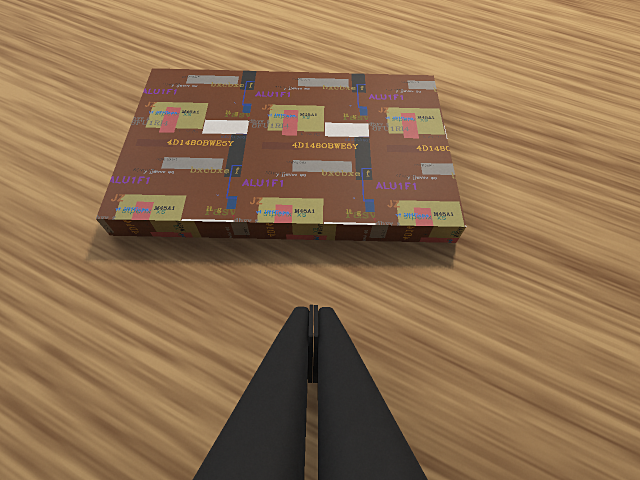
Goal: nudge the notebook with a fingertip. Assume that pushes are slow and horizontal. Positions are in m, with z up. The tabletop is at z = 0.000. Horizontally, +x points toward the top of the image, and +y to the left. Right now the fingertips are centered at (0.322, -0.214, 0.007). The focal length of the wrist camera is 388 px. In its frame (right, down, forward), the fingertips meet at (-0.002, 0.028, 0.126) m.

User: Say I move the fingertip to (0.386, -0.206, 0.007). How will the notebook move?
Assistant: It slides along with almost no turn.

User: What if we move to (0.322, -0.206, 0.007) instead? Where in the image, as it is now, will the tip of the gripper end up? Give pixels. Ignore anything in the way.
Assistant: (288, 325)

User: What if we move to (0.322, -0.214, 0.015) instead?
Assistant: (313, 318)

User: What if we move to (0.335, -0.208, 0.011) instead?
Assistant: (295, 285)

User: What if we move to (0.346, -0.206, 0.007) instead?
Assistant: (291, 260)

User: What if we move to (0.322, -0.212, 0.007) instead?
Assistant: (307, 325)
